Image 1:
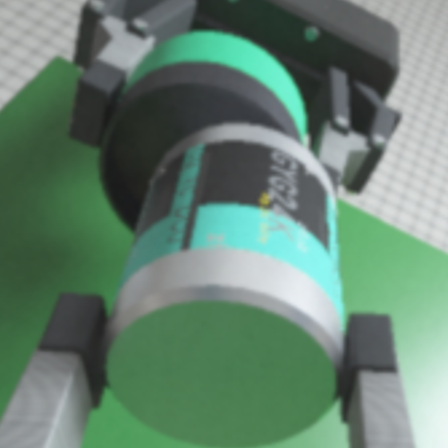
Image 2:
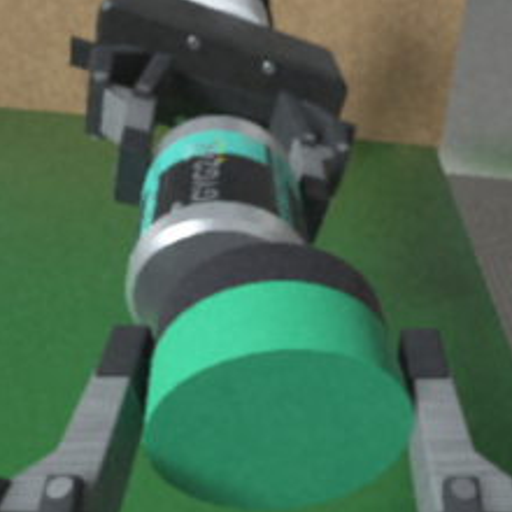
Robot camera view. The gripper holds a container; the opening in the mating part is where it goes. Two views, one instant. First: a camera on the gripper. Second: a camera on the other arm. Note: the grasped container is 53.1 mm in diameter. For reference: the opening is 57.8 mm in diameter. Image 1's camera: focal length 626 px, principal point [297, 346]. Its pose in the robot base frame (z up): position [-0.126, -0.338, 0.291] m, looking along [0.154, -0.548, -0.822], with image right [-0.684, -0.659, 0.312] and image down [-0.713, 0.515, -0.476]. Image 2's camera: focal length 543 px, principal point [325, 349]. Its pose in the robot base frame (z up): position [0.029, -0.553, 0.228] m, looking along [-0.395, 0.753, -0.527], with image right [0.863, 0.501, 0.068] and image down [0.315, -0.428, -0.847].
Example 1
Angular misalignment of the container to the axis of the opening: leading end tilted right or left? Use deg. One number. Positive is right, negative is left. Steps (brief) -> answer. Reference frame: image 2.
Leading end at [224, 305]
50 mm back along its center line: [223, 211]
If it were straight, that would be at [223, 211]
The difference has a component of 0.0 px left
At about 2.94 px/mm, that's 0.0 / 2.94 = 0.0 mm
Its rear end leans asin(0.0 / 50) = 0° that way
=> 0
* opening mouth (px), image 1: [202, 184]
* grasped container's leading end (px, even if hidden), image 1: [244, 207]
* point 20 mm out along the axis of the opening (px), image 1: [194, 223]
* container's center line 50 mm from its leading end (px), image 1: [229, 328]
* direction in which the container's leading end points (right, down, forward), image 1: [0.01, -0.72, 0.69]
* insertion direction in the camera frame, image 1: [0.01, -0.72, 0.69]
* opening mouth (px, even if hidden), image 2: [272, 336]
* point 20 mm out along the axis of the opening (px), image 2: [268, 290]
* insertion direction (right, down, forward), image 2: [0.14, 0.70, -0.70]
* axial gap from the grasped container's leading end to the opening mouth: 10.0 mm
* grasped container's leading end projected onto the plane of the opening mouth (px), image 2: [225, 329]
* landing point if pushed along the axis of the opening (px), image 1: [246, 188]
